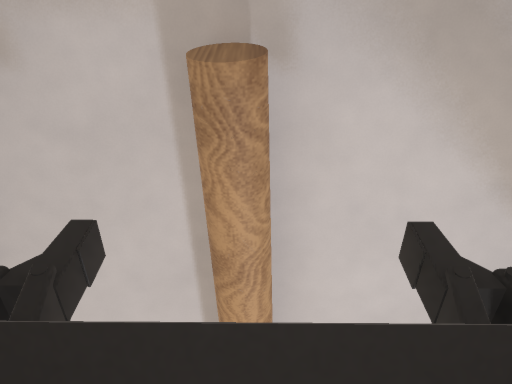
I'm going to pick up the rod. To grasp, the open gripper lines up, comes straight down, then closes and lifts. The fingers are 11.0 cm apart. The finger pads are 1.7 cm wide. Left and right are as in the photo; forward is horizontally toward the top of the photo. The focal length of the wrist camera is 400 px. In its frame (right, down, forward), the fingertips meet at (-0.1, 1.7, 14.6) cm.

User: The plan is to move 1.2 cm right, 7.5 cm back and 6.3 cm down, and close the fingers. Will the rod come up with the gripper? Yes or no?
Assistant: Yes
